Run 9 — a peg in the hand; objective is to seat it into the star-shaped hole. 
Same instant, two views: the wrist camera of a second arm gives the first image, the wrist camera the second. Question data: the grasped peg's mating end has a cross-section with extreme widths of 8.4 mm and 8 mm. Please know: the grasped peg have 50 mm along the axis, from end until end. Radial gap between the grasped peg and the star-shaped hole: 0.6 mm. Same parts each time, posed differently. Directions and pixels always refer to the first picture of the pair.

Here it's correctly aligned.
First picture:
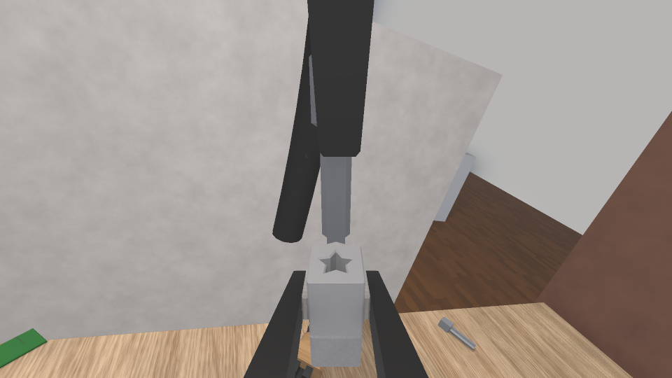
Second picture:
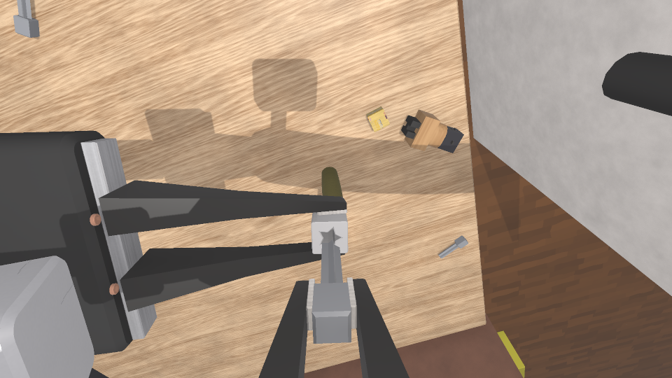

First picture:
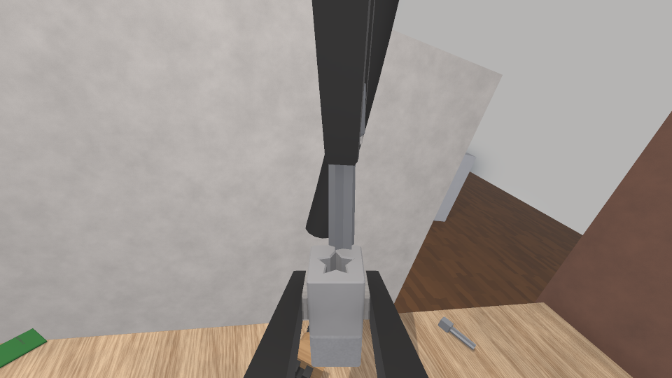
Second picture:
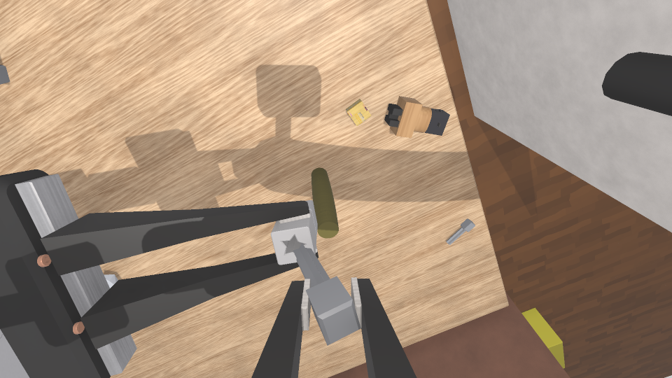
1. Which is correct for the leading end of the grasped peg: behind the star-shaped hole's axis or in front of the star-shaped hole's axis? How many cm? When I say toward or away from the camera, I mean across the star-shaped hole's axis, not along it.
Behind, 0.40 cm
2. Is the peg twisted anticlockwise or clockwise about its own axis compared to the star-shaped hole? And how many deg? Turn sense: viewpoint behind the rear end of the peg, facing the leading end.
Anticlockwise, 6°
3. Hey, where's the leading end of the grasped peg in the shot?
[341, 246]
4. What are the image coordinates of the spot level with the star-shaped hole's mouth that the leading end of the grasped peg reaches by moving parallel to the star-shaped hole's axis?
[341, 253]

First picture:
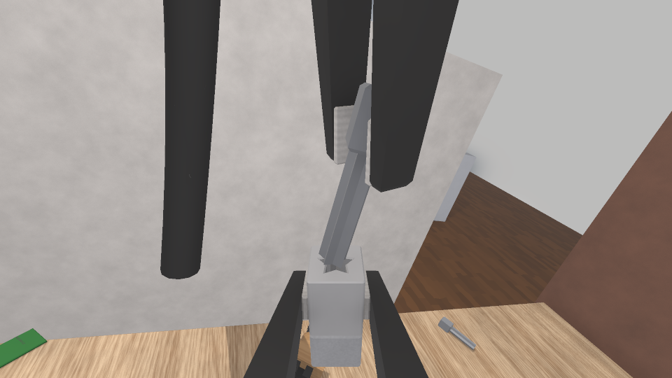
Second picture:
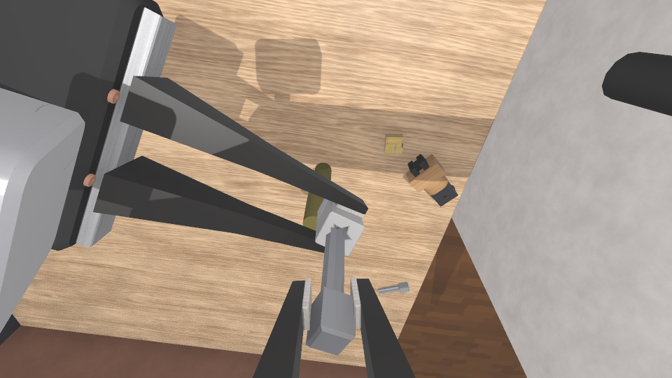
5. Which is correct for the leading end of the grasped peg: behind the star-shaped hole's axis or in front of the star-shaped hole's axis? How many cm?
In front, 0.27 cm
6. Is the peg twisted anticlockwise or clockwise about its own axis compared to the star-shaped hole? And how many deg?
Anticlockwise, 1°
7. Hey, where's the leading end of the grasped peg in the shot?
[332, 259]
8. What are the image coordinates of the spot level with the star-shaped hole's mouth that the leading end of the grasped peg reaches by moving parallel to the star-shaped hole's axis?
[332, 267]

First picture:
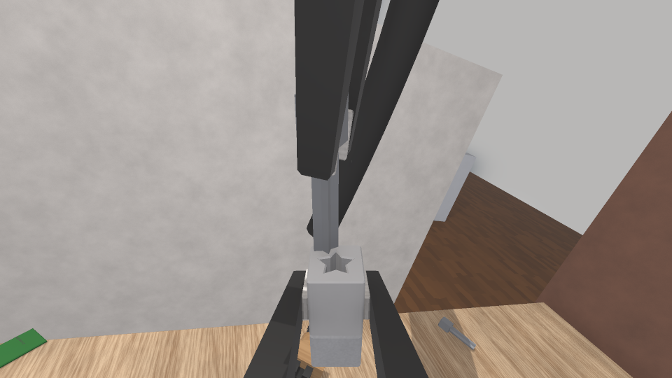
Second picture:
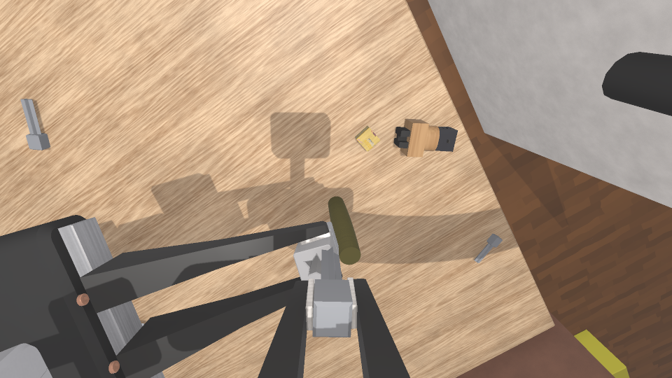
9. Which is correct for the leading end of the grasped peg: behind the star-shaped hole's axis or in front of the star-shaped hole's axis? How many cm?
Behind, 0.74 cm
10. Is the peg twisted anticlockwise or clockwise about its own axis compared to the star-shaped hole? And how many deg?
Clockwise, 18°
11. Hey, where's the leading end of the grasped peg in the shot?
[325, 246]
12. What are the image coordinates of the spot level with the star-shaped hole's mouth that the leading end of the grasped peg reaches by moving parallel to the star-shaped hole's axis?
[325, 247]

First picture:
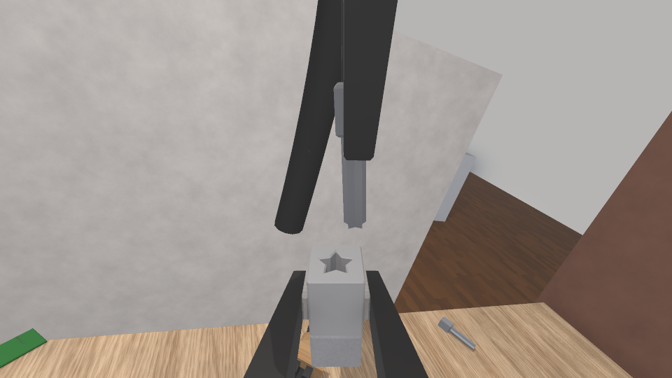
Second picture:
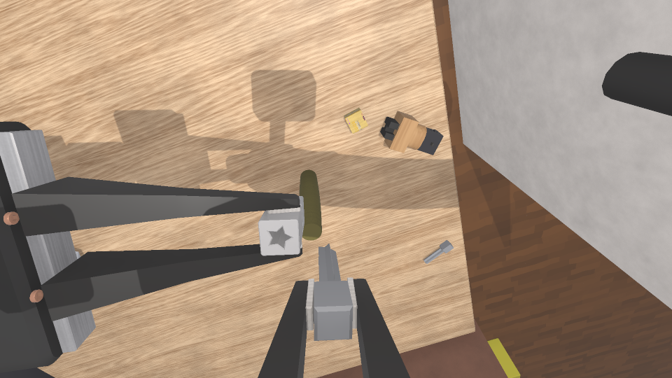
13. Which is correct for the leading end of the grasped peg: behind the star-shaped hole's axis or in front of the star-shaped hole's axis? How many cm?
Behind, 2.11 cm
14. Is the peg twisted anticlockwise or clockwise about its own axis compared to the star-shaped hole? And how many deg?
Clockwise, 2°
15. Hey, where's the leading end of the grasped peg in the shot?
[354, 223]
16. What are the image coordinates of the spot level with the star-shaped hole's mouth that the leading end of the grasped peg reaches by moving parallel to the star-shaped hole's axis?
[354, 225]
